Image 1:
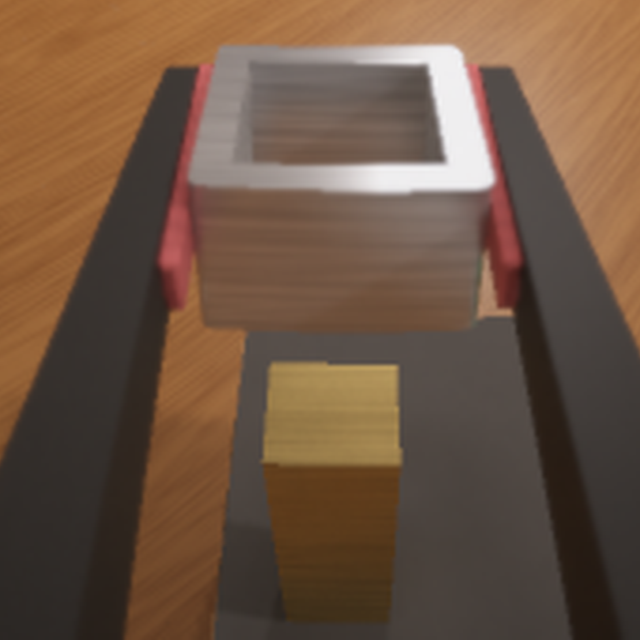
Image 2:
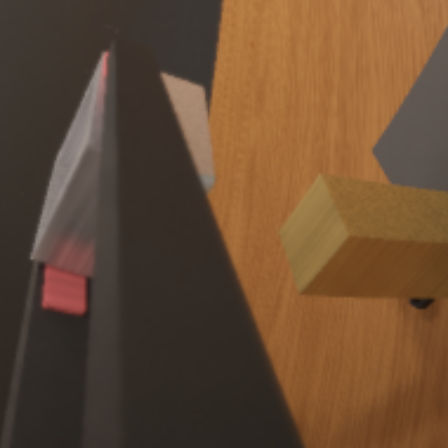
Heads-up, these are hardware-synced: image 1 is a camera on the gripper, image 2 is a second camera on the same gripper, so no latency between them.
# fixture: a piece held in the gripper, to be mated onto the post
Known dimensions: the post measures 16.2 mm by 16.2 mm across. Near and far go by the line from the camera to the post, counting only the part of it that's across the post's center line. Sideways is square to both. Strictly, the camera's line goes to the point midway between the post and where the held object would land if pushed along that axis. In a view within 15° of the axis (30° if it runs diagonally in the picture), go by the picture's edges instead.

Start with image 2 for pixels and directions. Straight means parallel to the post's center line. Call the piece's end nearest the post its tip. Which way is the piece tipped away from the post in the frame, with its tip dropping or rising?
dropping

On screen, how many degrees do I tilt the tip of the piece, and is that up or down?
5°, up

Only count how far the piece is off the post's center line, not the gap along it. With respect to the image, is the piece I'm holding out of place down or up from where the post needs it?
up

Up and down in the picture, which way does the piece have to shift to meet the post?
Down

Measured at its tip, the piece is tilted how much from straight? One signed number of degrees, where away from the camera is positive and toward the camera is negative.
-4°

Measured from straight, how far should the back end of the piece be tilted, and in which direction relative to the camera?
4°, toward the camera

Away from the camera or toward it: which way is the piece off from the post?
away

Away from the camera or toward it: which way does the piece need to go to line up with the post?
toward

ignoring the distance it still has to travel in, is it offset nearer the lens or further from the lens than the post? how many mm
further from the lens, 3.0 mm
